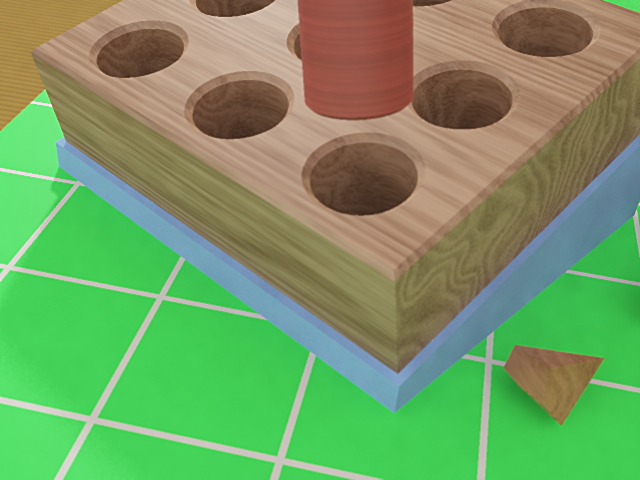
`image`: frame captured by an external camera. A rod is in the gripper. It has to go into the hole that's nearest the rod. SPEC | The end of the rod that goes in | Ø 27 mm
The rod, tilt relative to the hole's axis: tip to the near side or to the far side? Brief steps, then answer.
If it were straight, the rod would be seen about 53° from end-on
It's seen about 71° from end-on
Its back end leans 71 - 53 = 18° to the far side, so its tip points to the near side
So: near side
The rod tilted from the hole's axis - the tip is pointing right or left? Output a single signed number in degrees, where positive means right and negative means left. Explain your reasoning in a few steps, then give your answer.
Tip at (359, 102)
20 mm back along its center line: (355, 22)
If it were straight, that would be at (354, 32)
The difference has a component of 2.3 px right
At about 4.28 px/mm, that's 2.3 / 4.28 = 0.5 mm
Its back end leans asin(0.5 / 20) = 1° that way, so its tip points left
So: -1
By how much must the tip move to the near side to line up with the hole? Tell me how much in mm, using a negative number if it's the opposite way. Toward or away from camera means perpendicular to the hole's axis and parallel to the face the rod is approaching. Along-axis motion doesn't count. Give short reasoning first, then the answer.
Tip at (359, 102), hole at (363, 171)
Gap along the axis ≈ 22.2 mm
Pushed straight in, it lands at (363, 169)
Its miss has a component of 2.5 px to the far side
Scale that way ≈ 2.5 px/mm
Offset = 2.5 / 2.5 = 1.0 mm
So: +1.0
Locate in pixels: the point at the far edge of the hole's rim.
(360, 137)
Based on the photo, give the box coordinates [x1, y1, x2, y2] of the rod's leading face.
[310, 86, 408, 120]
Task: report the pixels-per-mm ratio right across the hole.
3.8
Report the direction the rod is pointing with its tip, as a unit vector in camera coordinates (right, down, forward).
[0.06, 0.88, 0.48]
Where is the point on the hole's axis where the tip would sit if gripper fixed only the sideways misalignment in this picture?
(358, 105)
